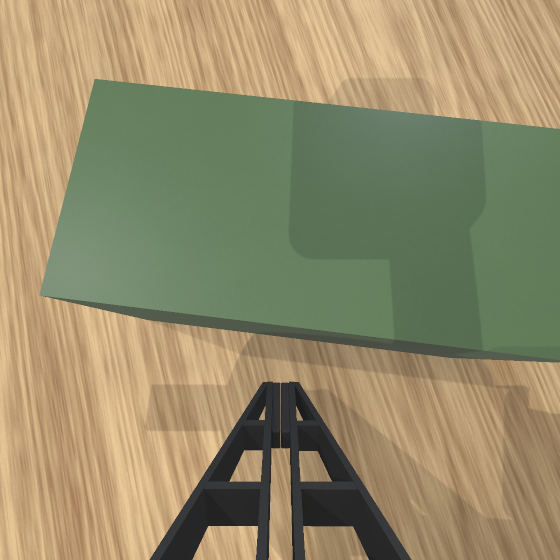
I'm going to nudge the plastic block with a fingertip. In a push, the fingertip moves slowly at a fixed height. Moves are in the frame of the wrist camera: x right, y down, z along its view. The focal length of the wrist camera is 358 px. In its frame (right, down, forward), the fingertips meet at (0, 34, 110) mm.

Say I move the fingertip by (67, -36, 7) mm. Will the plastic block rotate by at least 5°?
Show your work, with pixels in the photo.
The push goes from (280, 390) to (486, 274).
In the photo, it goes mostly right.
The center of mass is at (311, 249). Projected to the push's height, it's at (307, 260).
The push's line passes below the center of mass.
Pushing right, below the center of mass, turns it counterclockwise.
Answer: Yes.

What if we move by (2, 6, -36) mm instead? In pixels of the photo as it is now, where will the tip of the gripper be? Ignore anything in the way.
(288, 472)

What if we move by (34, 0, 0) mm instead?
(392, 390)

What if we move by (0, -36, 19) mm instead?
(280, 275)

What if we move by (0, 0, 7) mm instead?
(280, 383)

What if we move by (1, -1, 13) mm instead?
(283, 375)
